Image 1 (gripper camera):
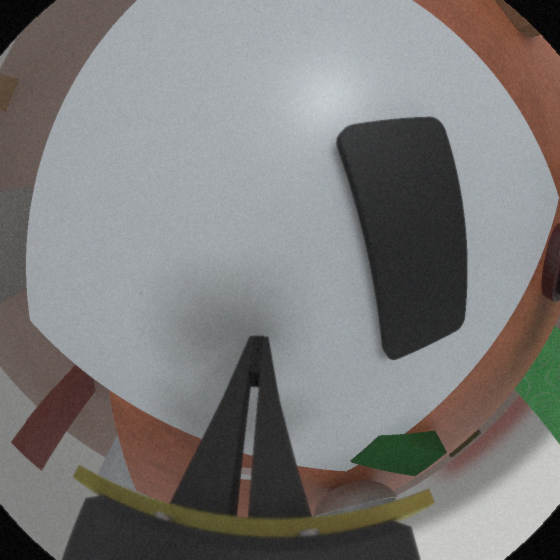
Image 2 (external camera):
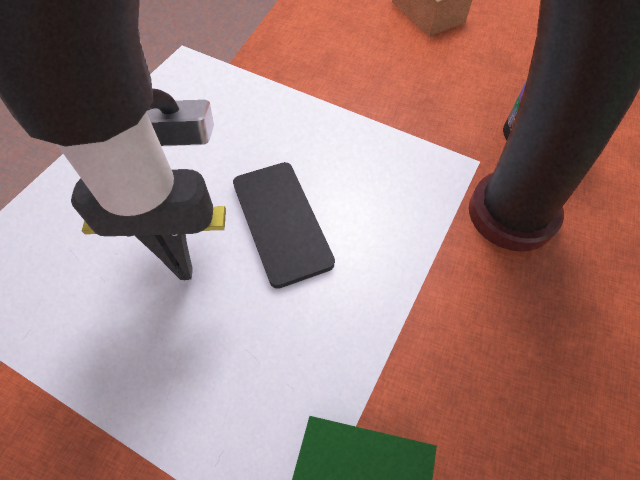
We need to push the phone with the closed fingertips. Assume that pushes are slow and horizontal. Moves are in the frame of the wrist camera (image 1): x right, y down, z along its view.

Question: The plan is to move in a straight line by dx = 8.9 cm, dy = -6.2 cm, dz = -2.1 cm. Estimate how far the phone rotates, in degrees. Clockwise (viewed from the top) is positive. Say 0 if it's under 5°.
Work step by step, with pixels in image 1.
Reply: The push goes from [259, 342] to [422, 232].
In image 1, it goes mostly right.
The center of mass is at [422, 245].
The push's line passes above the center of mass.
Pushing right, above the center of mass, turns it clockwise.
Answer: 20
